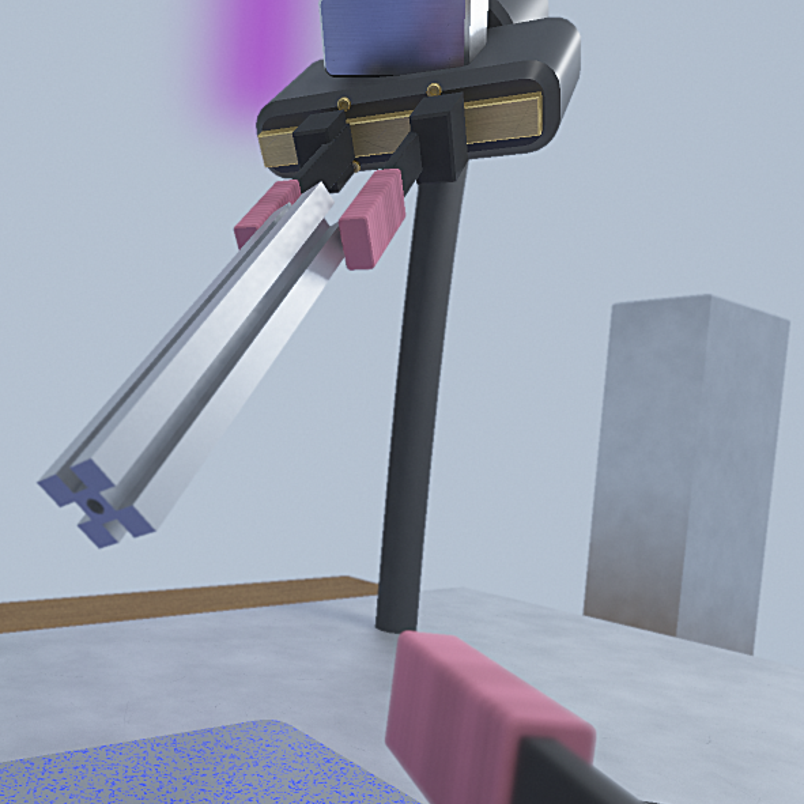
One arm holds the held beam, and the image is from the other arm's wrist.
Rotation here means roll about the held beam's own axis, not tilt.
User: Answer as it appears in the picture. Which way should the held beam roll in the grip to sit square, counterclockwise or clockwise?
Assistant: clockwise

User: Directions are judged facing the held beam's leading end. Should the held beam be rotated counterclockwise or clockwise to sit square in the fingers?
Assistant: clockwise

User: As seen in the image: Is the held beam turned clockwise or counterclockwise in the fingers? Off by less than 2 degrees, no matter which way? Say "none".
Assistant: counterclockwise
